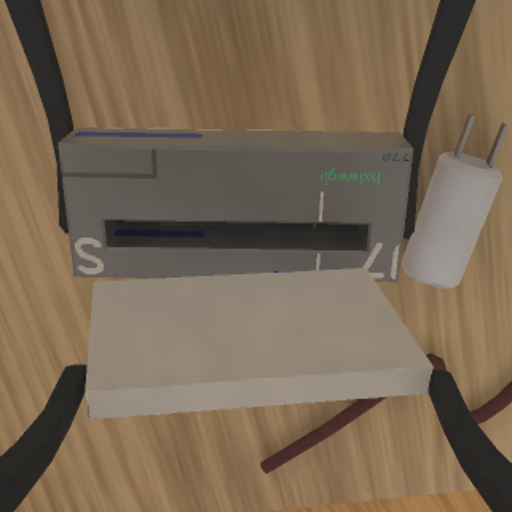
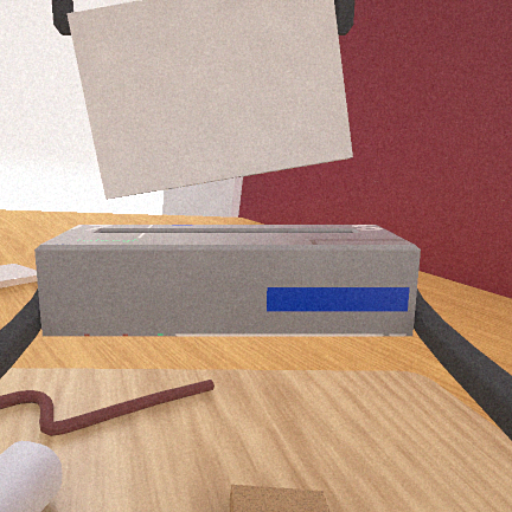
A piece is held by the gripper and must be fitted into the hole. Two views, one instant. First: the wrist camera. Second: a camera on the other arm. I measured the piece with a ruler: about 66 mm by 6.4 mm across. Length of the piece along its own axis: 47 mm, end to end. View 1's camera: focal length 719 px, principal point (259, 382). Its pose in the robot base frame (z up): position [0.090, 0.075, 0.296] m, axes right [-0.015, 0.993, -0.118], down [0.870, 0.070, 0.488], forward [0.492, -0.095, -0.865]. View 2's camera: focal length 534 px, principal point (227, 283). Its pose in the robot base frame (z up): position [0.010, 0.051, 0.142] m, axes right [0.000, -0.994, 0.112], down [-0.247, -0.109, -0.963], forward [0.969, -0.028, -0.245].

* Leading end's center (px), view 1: (233, 286)
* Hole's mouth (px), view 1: (236, 236)
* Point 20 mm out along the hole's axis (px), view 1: (233, 264)
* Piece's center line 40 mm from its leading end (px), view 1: (259, 374)
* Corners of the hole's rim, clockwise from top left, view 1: (103, 220), (369, 225), (366, 251), (106, 247)
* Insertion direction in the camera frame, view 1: [0.01, -0.49, 0.87]
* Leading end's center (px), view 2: (228, 179)
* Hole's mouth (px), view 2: (226, 230)
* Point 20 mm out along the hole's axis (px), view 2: (226, 151)
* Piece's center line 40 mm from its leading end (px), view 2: (202, 21)
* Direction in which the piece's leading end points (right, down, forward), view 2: [0.16, 0.97, 0.18]
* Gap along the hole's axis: 12.7 mm
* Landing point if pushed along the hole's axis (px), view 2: (228, 226)
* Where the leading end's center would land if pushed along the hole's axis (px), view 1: (235, 267)

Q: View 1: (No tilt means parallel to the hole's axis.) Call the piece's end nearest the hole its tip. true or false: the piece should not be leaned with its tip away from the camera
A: false

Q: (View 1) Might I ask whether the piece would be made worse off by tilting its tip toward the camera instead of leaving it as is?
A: Yes

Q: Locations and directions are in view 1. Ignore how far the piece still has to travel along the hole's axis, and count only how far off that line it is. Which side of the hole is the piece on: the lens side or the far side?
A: the far side

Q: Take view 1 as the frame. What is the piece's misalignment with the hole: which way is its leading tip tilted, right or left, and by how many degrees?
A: Left, 10 degrees

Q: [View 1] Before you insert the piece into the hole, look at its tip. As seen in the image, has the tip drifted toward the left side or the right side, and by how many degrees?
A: The left side, 10 degrees

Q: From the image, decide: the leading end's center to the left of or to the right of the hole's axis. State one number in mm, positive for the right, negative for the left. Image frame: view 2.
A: 0.4

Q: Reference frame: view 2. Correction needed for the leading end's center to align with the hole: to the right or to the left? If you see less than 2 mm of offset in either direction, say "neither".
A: neither
